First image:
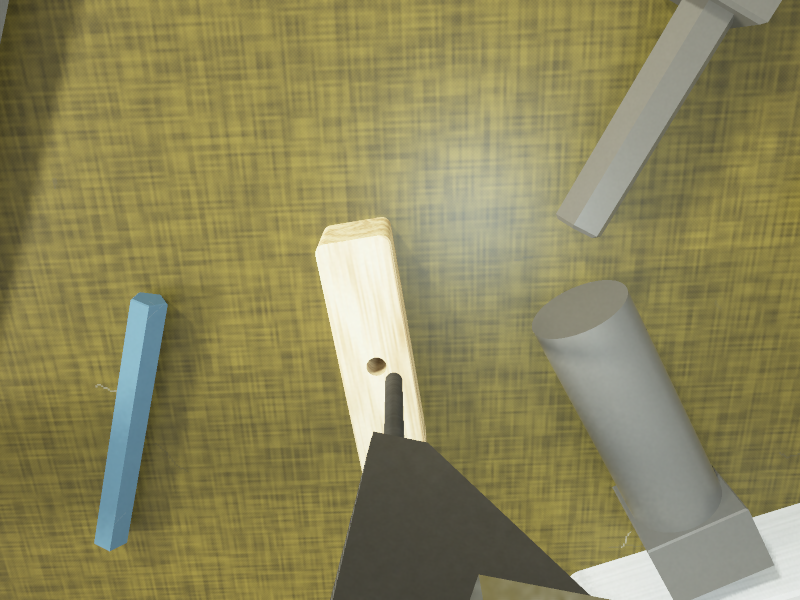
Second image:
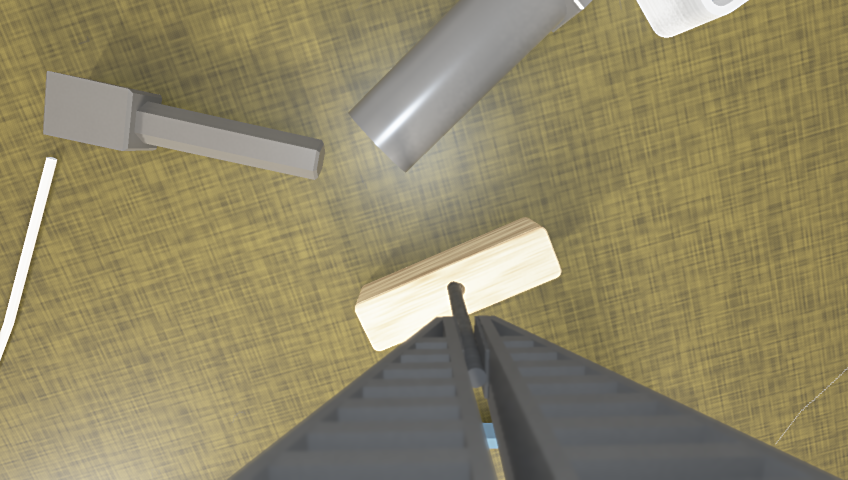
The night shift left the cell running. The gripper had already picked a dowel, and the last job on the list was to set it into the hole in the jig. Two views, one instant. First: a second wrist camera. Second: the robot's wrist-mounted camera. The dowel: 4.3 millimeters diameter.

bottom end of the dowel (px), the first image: [393, 380]
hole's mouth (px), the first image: [376, 366]
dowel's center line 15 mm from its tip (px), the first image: [393, 409]
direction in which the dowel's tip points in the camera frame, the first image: [0.00, -0.31, 0.95]
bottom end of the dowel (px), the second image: [453, 287]
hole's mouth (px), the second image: [457, 290]
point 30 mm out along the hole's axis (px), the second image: [467, 322]
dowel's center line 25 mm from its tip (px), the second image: [460, 316]
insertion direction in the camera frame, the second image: [-0.03, -0.20, 0.98]
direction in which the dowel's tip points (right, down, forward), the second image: [-0.01, -0.21, 0.98]
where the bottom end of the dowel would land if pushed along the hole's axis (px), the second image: [450, 278]
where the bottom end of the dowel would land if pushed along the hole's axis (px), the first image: [393, 362]
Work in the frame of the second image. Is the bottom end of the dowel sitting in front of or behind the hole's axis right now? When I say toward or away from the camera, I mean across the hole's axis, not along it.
in front
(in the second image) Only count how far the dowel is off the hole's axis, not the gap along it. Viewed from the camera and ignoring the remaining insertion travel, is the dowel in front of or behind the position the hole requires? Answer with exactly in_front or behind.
in_front
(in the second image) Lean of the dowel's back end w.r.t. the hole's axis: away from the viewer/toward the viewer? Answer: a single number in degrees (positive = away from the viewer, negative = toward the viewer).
0
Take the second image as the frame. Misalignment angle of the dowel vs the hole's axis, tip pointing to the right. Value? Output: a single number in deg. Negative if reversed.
1
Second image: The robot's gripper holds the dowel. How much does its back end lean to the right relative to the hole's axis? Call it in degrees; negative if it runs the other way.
-1
